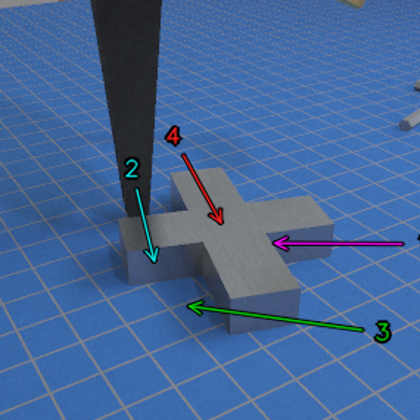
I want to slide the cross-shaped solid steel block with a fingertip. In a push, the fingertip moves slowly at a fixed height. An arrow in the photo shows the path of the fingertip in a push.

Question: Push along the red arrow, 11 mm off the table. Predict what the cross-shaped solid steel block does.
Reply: It slides along with almost no turn.
